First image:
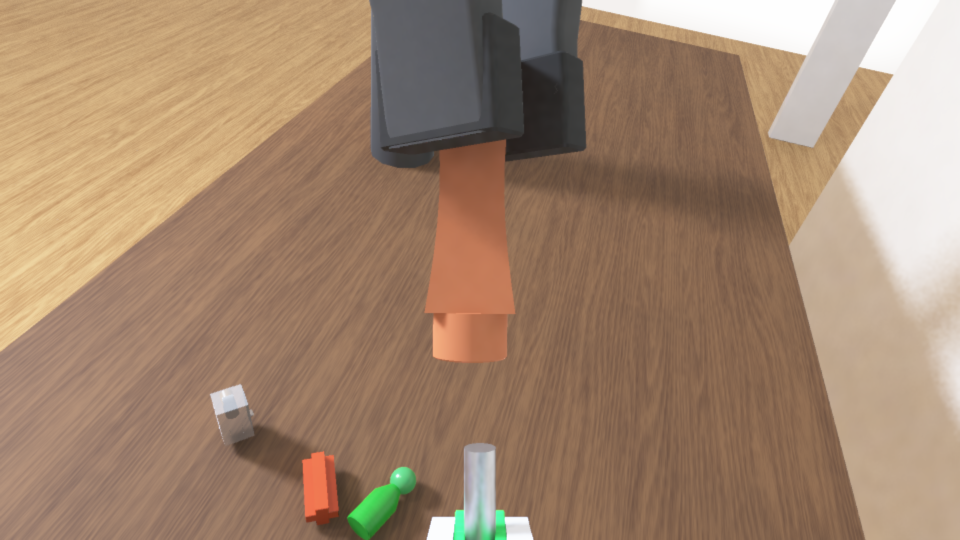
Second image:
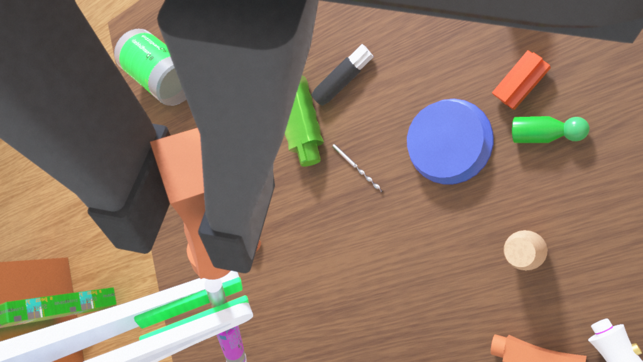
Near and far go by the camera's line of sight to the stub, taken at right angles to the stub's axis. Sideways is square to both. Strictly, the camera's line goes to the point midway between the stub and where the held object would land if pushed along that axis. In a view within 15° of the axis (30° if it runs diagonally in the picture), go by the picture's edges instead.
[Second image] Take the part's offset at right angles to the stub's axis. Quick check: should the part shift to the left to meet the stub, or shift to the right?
It should shift to the left.
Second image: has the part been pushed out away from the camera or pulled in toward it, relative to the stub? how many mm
pushed out away from the camera, 1.9 mm
